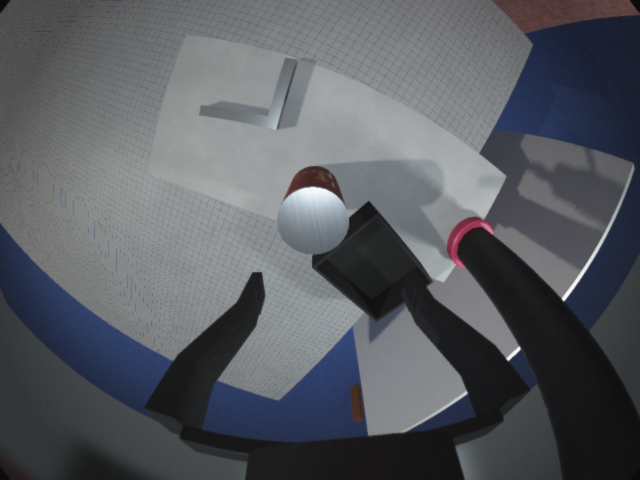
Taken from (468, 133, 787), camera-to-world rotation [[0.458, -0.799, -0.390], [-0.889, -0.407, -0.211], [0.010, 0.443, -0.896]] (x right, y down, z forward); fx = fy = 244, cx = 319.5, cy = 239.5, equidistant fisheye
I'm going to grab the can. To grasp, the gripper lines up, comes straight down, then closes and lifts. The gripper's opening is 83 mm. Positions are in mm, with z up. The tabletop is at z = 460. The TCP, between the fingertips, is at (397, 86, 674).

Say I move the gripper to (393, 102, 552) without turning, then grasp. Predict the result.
It's held firmly, and lifts cleanly.
